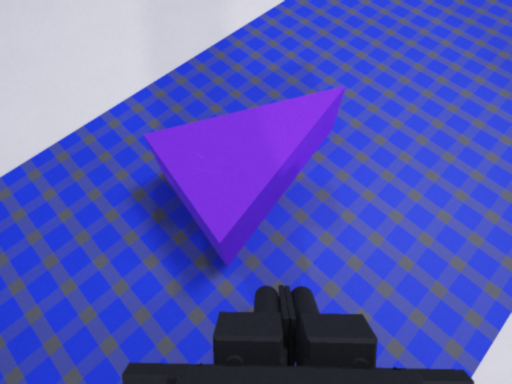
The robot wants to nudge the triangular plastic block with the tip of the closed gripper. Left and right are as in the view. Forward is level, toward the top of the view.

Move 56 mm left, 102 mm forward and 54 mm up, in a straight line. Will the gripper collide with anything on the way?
Yes

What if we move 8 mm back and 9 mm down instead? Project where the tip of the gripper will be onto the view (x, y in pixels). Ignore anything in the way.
[282, 328]

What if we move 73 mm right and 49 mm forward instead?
[422, 205]

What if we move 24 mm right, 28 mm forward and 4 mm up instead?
[332, 243]

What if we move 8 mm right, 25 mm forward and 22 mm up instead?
[304, 235]

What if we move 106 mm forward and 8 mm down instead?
[275, 128]

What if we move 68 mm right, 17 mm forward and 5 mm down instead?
[425, 272]
